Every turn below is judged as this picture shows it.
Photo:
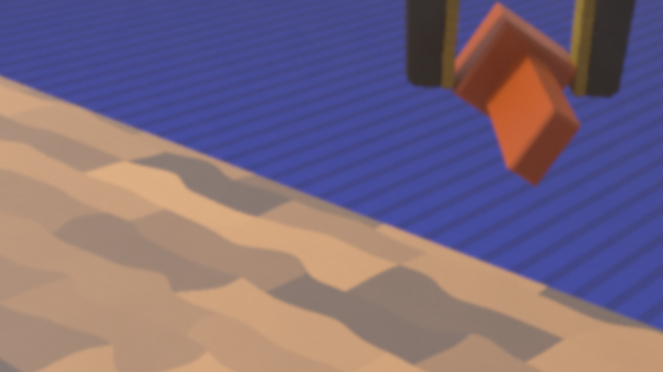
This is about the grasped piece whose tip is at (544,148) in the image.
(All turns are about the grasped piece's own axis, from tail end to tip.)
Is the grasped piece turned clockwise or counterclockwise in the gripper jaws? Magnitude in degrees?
Clockwise, 31 deg
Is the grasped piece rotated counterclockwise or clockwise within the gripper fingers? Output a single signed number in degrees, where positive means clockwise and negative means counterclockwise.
31
